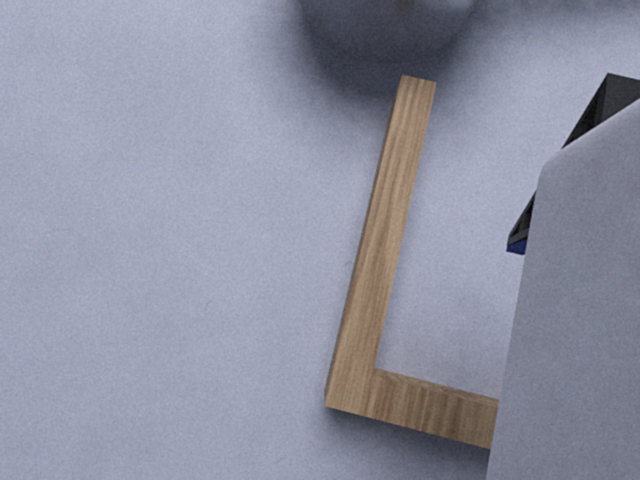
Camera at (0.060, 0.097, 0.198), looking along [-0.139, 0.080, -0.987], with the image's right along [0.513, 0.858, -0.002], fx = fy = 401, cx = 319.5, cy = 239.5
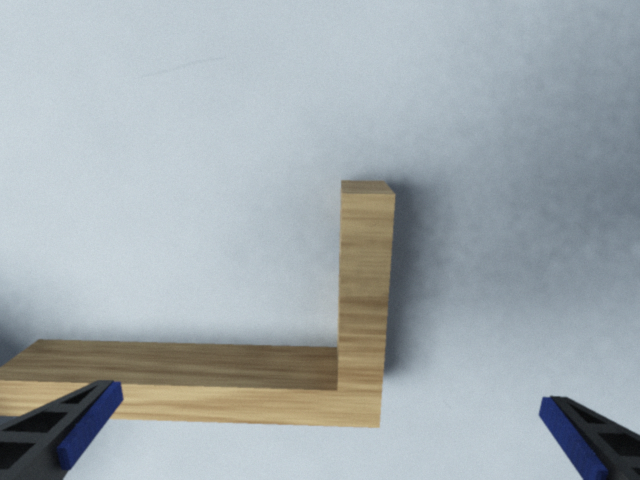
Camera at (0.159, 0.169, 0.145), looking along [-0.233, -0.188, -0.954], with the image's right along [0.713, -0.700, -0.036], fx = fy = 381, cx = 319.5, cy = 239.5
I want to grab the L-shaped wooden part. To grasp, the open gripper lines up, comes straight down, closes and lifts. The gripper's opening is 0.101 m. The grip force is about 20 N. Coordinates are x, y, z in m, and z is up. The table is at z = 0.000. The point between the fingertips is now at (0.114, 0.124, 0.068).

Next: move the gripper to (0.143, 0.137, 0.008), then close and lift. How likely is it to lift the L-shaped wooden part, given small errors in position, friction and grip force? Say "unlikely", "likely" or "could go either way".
likely

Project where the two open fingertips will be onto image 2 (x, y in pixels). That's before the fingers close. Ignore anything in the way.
(224, 214) and (499, 220)

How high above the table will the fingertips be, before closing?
0.008 m
